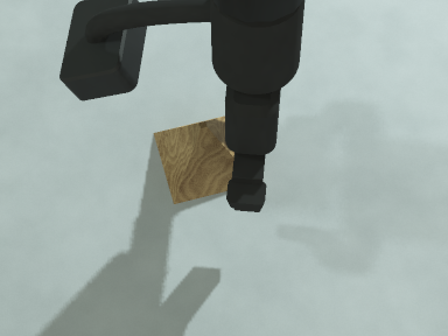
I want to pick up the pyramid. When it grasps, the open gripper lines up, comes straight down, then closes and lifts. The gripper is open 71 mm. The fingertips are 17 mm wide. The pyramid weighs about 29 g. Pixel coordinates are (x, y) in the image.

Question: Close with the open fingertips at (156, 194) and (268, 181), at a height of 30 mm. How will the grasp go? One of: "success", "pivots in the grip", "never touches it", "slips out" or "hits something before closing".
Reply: never touches it
